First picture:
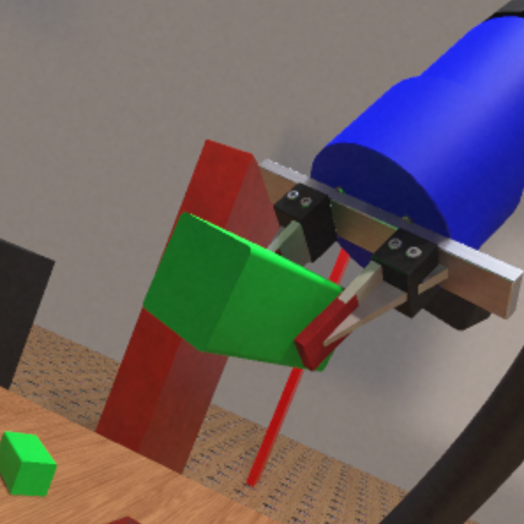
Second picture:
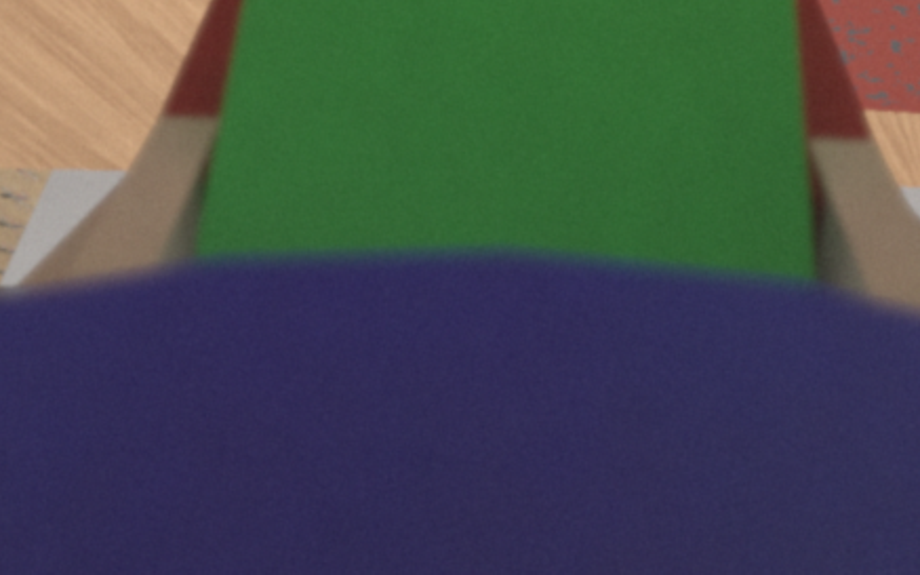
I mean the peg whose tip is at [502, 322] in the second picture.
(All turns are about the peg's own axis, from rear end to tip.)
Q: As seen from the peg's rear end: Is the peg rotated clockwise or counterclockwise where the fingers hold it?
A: clockwise
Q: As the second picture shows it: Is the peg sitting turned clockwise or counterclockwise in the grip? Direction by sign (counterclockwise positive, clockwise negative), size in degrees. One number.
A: -2.0
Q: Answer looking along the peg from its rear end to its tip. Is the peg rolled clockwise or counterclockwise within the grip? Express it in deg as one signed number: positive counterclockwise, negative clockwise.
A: -2.0
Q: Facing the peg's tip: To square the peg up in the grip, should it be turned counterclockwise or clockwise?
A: clockwise
